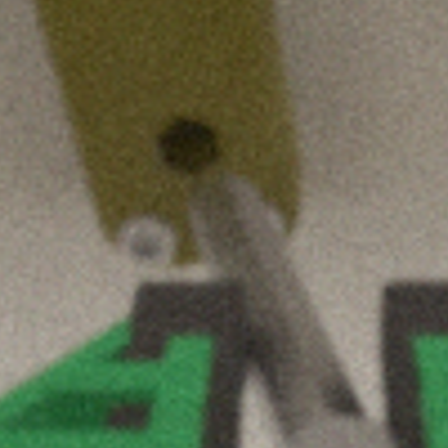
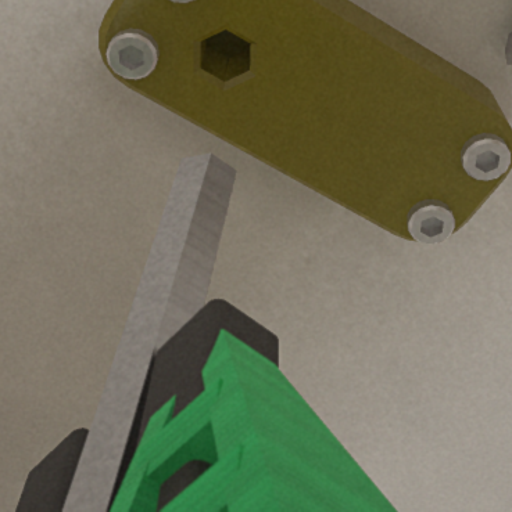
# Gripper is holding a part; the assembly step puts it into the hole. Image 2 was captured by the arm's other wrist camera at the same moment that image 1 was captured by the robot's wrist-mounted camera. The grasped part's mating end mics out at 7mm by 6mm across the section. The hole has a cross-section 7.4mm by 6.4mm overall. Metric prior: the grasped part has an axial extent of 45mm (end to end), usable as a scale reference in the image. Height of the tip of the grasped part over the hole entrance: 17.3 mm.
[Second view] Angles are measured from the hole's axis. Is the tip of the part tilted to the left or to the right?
The tip is tilted to the right.
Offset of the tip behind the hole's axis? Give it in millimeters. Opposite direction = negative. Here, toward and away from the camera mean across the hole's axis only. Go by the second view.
6
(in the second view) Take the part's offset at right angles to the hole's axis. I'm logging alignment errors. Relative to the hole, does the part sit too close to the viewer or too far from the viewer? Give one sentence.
It sits too far from the viewer.
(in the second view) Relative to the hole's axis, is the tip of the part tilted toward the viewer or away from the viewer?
toward
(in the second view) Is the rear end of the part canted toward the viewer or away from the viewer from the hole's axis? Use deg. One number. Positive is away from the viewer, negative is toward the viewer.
14.4
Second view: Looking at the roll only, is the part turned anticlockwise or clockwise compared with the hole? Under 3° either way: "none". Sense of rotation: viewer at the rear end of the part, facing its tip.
clockwise
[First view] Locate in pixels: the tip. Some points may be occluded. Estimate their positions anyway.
(222, 203)
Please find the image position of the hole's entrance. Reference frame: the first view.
(188, 149)
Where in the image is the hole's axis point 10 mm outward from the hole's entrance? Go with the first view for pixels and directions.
(179, 196)
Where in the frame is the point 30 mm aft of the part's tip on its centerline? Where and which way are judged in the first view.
(299, 386)
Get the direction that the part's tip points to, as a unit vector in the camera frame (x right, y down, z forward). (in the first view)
[-0.25, -0.48, 0.84]
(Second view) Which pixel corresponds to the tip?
(207, 172)
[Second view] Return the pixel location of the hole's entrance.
(224, 58)
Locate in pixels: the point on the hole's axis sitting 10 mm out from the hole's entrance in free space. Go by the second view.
(217, 93)
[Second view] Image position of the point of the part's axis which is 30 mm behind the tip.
(124, 459)
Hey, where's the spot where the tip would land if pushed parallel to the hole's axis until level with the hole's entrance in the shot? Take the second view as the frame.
(221, 100)
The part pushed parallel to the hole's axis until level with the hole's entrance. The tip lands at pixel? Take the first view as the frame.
(232, 120)
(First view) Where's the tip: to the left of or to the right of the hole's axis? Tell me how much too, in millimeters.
right, 4 mm
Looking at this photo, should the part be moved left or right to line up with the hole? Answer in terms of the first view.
It should be moved left.
